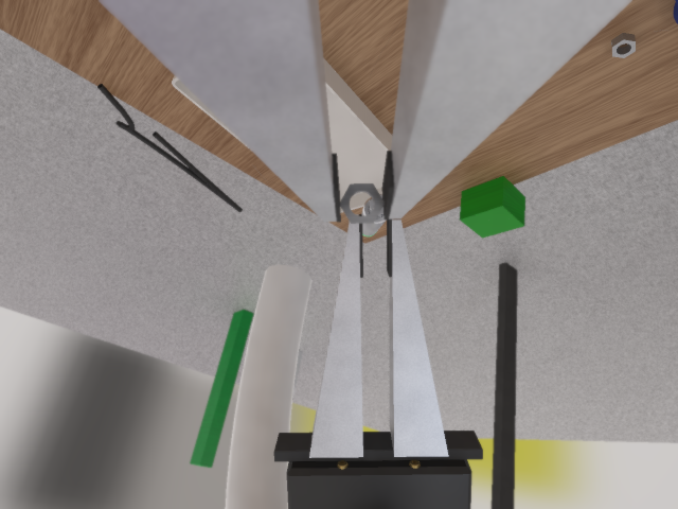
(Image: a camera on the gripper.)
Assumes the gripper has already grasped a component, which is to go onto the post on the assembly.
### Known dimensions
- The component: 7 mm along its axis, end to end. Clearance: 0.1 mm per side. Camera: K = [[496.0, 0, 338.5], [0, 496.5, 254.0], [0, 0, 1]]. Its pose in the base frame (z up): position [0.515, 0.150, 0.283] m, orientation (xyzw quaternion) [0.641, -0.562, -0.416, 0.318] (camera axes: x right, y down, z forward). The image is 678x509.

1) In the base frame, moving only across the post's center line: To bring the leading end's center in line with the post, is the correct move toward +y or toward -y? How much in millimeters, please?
7 mm -y

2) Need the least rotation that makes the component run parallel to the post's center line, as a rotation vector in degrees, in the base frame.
[0, 5, 1]

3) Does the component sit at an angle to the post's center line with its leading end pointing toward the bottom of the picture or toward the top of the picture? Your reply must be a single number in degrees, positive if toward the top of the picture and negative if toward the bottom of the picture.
5

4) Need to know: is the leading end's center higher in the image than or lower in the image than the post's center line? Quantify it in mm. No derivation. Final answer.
3 mm lower

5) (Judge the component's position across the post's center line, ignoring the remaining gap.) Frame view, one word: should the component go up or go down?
up

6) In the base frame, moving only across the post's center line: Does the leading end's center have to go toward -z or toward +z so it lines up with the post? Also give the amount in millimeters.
3 mm -z
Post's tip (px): (379, 204)
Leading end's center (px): (361, 204)
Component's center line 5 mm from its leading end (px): (361, 203)
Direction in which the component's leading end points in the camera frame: [0.02, -0.06, 1.00]
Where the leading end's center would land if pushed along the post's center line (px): (360, 211)
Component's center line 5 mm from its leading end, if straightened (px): (361, 202)
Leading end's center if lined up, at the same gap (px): (383, 196)
